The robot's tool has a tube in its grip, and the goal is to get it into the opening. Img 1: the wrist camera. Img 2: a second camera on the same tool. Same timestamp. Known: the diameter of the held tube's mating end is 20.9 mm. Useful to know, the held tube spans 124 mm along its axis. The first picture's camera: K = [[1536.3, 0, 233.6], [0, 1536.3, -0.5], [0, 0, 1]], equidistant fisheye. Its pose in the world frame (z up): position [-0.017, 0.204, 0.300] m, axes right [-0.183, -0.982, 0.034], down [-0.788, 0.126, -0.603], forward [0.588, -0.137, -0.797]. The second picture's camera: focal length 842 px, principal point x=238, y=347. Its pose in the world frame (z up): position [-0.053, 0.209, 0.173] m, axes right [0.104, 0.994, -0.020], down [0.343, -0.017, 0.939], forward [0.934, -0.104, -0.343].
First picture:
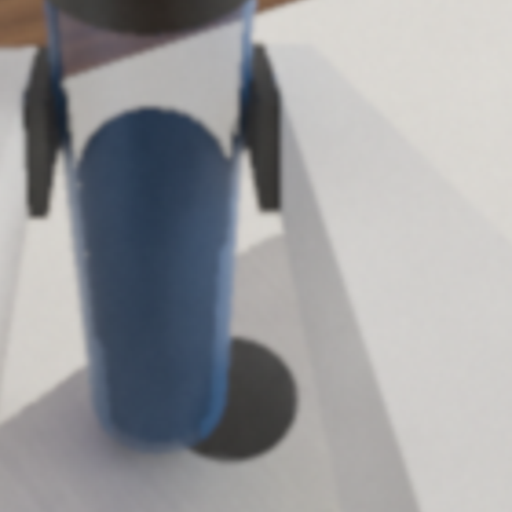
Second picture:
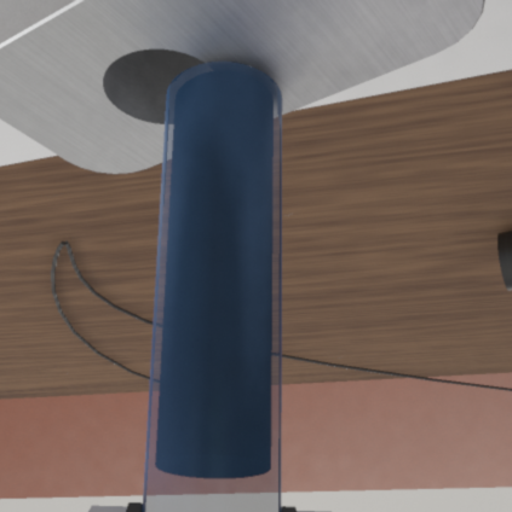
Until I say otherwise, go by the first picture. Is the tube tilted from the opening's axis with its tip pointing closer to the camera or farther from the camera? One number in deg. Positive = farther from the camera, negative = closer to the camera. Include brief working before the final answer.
If it were straight, the tube would be seen about 22° from end-on
It's seen about 22° from end-on
Its tail end leans 22 - 22 = 0°
Final answer: 0
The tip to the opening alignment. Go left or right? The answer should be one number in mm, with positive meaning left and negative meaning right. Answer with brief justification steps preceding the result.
Tip at x=157, y=394, opening at x=229, y=398
Gap along the axis ≈ 0.2 mm
Pushed straight in, it lands at x=158, y=394
Its miss has a component of 71.8 px left
Scale that way ≈ 6.46 px/mm
Offset = 71.8 / 6.46 = 11.1 mm
Final answer: -11.1
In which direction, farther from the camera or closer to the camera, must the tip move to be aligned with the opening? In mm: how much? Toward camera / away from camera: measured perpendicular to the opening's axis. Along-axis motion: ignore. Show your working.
The first picture: tip at x=157, y=394, opening at x=229, y=398
The second picture: tip at x=224, y=95, opening at x=163, y=89
Let g be the gap along the axis, d the offset away from the first picture's camera, and s the offset to the right in the first picture
s ≈ -11.1 mm
In the first picture it looks -0.3 mm out along the axis: 0.38 g + 0.92 d + 0.06 s = -0.3
In the second picture it looks 0.1 mm out along the axis: 0.8 g + 0.6 d + 0.02 s = 0.1
Solving: g = 0.2 mm, d = 0.3 mm
Final answer: closer, 0.3 mm
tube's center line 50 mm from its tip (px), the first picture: x=154, y=243
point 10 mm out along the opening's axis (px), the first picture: x=231, y=373
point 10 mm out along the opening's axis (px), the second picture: x=160, y=136
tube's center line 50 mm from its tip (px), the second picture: x=216, y=355
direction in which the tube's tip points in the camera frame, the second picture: [0.02, -0.94, 0.34]
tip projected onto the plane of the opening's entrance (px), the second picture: x=224, y=94
